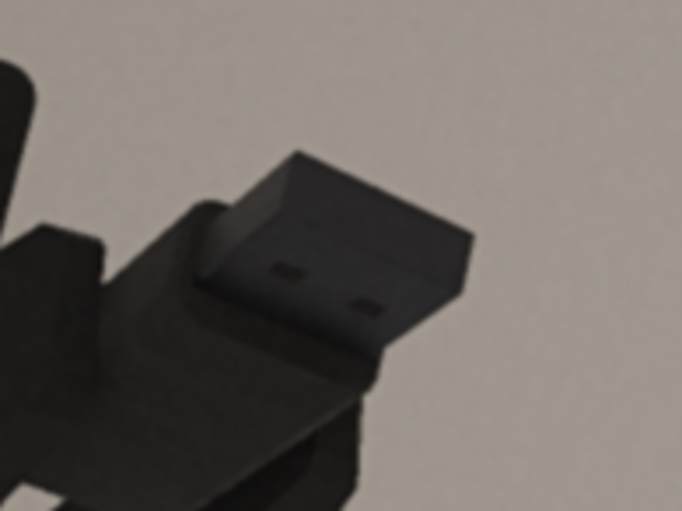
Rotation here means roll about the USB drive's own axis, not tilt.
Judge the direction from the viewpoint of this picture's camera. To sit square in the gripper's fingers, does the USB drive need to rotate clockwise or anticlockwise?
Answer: Anticlockwise
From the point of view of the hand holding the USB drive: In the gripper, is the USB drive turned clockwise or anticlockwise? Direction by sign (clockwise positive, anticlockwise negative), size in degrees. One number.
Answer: -8
